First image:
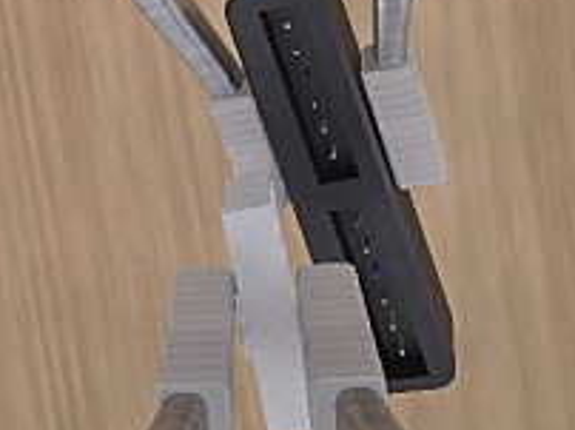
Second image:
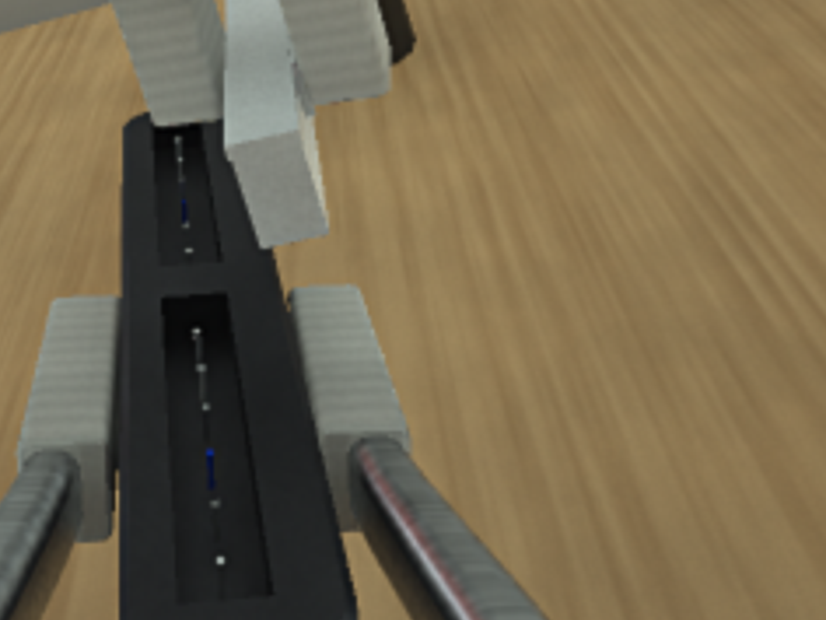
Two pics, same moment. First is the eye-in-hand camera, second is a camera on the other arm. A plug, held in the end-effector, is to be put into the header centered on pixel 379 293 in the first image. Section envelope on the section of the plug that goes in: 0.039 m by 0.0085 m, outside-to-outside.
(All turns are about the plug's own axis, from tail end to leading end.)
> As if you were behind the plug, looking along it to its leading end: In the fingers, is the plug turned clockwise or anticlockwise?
Anticlockwise
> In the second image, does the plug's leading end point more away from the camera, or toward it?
Away
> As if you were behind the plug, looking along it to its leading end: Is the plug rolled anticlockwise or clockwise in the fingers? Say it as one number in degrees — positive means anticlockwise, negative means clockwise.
9
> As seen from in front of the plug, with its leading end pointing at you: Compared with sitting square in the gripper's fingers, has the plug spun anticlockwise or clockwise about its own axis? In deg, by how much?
Clockwise, 9°
